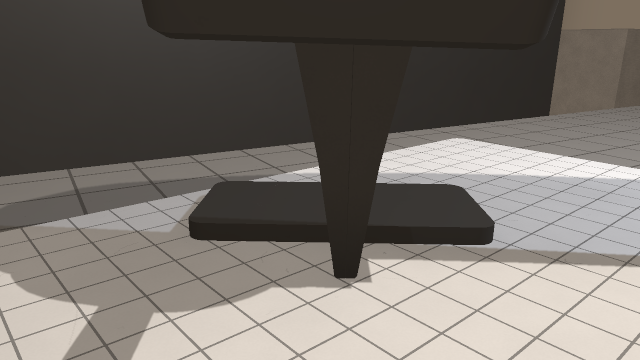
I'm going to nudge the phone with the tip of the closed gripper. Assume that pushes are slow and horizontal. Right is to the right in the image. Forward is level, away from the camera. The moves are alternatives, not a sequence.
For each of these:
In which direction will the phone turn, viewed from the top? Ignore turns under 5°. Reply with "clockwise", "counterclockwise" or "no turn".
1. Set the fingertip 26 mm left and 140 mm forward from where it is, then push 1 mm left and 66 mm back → counterclockwise
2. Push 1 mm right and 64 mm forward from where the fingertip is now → no turn
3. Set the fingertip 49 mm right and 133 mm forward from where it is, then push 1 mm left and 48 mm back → clockwise
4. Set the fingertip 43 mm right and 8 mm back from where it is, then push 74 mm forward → counterclockwise
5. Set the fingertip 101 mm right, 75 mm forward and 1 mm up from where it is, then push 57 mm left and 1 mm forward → no turn
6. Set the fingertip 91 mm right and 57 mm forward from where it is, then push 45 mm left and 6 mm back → clockwise
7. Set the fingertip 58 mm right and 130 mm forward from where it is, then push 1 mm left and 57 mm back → clockwise
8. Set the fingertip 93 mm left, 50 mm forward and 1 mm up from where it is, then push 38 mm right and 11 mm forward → no turn
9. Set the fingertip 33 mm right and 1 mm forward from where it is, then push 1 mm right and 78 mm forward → counterclockwise
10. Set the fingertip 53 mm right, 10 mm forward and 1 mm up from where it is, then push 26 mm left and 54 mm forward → counterclockwise
